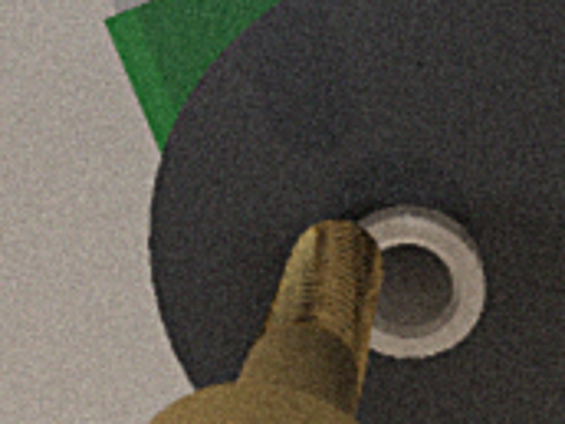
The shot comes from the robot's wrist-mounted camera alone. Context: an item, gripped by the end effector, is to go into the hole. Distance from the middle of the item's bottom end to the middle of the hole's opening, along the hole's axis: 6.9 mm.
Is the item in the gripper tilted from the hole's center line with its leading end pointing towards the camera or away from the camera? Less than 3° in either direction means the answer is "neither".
neither
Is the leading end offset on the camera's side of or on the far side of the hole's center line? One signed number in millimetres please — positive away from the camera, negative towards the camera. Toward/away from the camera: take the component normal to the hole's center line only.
-5.5
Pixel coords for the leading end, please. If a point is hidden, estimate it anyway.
[338, 260]
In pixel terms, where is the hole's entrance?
[406, 289]
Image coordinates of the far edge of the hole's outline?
[397, 329]
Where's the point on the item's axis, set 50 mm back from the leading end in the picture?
[294, 404]
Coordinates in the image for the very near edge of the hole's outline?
[416, 247]
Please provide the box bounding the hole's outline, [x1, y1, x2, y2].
[360, 246, 453, 330]
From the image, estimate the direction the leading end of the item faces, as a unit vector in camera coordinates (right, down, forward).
[0.17, -0.31, 0.93]
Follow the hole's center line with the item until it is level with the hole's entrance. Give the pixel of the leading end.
[342, 246]
